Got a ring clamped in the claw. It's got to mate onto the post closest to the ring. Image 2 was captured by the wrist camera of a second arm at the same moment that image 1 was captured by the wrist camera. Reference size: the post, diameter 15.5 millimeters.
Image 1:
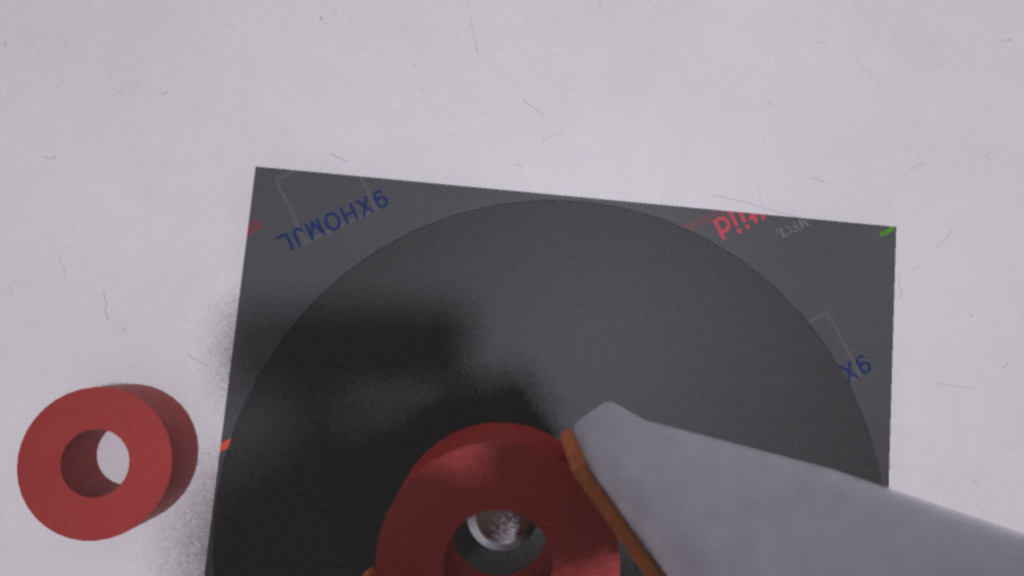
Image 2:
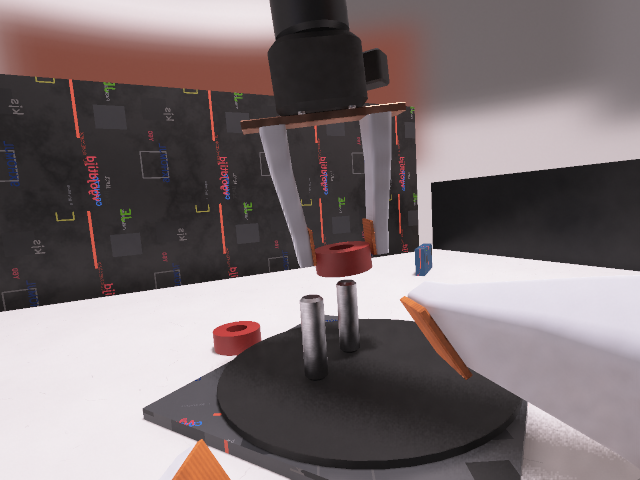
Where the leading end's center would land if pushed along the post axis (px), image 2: x=345, y=281
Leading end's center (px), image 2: x=344, y=269
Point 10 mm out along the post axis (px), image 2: x=345, y=268
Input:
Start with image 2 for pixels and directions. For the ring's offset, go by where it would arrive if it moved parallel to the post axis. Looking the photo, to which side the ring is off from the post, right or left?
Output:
Left
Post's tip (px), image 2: x=346, y=281
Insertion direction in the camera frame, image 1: [-0.04, 0.09, 0.99]
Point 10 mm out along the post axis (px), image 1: x=504, y=529
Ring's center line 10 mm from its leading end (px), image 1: x=498, y=547
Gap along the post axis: 8.8 mm
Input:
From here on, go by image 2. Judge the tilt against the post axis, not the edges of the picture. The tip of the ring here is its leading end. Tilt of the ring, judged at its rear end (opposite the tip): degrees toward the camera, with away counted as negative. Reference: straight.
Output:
4°
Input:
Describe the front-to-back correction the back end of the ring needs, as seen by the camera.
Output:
Leaning away from the camera
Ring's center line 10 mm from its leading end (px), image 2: x=342, y=256
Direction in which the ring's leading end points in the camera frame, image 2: [0.14, 0.97, 0.18]
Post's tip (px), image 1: x=502, y=516
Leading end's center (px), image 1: x=500, y=528
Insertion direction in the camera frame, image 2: [0.06, 0.99, 0.12]
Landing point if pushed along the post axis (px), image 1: x=499, y=516
